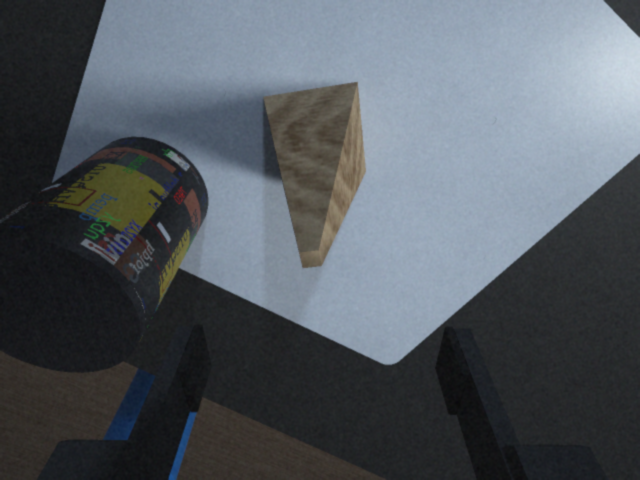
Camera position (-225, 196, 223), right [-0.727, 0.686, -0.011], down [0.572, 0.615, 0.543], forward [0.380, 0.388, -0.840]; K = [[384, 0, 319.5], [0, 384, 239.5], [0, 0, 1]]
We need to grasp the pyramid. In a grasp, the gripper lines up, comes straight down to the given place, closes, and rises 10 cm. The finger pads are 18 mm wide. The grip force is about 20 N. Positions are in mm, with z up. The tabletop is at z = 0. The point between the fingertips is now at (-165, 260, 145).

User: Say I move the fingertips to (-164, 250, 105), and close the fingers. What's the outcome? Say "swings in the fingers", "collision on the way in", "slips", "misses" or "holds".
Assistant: holds

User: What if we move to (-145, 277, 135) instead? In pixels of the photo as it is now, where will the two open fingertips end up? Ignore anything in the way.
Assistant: (219, 375) and (412, 377)

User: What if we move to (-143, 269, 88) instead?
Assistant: (226, 280) and (378, 281)

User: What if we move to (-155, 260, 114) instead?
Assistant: (212, 292) and (395, 293)

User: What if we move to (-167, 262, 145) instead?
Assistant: (217, 344) and (449, 346)

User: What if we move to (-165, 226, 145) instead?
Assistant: (105, 280) and (366, 281)

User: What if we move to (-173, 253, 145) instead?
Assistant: (205, 319) and (449, 320)
